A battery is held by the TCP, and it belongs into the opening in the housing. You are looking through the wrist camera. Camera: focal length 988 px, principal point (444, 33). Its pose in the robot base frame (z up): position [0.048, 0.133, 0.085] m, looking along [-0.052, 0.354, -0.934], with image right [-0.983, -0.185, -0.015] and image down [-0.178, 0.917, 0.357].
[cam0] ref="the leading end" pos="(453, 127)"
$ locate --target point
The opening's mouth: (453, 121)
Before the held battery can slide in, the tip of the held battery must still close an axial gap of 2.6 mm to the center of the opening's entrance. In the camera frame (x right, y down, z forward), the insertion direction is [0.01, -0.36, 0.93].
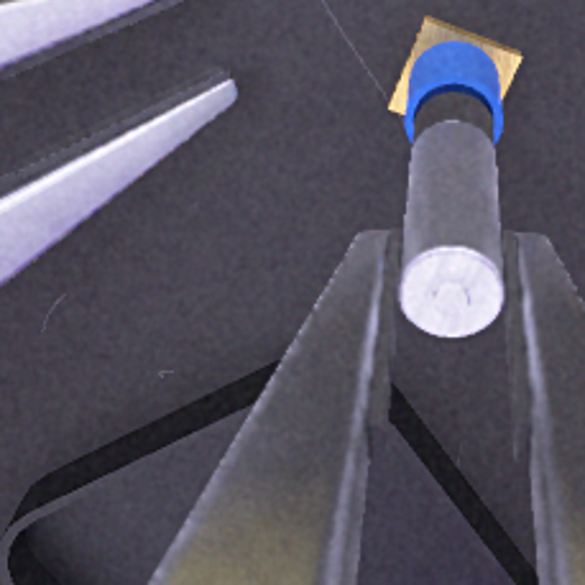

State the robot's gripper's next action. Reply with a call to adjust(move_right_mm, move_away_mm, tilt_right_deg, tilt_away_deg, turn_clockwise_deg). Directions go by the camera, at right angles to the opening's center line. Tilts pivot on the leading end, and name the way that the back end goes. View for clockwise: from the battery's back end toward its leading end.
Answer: adjust(0.0, 0.0, 0, 0, 0)

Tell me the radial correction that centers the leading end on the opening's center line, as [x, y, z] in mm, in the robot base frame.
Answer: [0.0, 0.0, 0.0]

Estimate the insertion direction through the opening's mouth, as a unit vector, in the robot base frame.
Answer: [0.00, 0.00, -1.00]
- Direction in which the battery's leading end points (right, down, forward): [0.01, -0.36, 0.93]
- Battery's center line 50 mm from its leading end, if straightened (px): (451, 294)
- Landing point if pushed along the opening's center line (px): (453, 121)
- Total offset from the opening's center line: 0.0 mm
